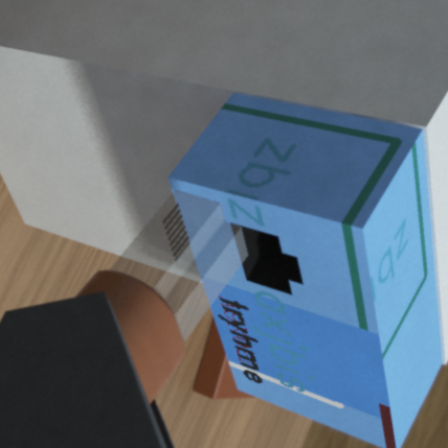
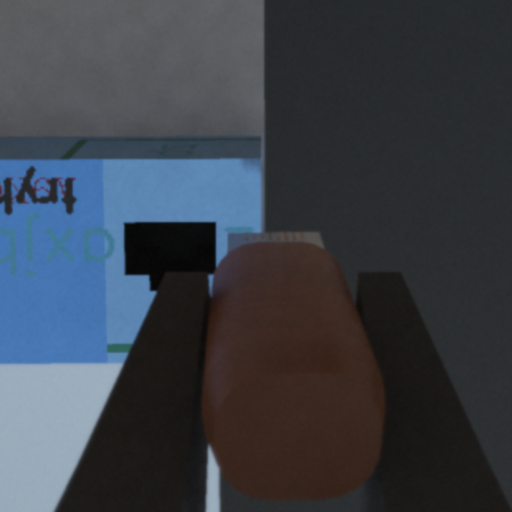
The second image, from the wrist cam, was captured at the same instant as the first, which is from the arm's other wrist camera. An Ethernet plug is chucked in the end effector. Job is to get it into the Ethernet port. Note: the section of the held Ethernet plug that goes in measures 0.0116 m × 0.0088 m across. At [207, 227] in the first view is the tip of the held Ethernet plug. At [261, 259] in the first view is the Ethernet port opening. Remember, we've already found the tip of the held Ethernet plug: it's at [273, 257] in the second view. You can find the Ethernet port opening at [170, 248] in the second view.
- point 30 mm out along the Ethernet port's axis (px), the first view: [146, 432]
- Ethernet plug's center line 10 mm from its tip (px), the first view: [164, 283]
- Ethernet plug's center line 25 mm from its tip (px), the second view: [281, 319]
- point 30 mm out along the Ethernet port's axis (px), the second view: [145, 325]
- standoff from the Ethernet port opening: 7.6 mm
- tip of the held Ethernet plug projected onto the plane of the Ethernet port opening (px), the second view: [272, 241]
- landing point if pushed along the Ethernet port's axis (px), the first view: [237, 187]
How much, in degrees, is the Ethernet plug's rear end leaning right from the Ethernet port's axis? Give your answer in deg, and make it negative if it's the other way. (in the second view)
+1
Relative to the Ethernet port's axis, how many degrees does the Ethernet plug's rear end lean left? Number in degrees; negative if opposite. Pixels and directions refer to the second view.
-1
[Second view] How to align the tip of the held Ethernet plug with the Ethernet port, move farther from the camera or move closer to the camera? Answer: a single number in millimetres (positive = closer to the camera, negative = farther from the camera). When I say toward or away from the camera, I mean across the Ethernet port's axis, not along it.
-3.0
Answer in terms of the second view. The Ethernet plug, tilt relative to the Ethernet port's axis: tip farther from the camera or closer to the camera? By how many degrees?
2 degrees farther
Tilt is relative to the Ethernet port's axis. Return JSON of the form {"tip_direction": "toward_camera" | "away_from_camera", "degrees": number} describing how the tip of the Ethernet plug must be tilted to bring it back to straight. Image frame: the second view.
{"tip_direction": "toward_camera", "degrees": 2}
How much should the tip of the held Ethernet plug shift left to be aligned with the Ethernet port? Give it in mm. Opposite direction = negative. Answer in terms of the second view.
+13.6
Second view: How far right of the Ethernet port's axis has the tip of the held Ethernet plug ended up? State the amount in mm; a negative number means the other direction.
+13.6
